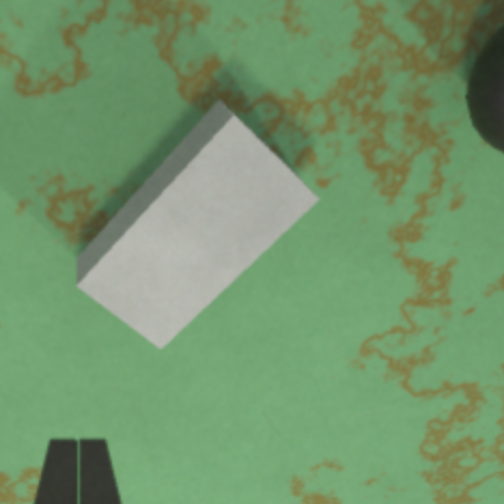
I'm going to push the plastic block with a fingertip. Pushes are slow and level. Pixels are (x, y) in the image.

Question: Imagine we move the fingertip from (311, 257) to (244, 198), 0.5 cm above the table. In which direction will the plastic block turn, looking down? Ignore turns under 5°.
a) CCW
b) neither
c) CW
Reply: a
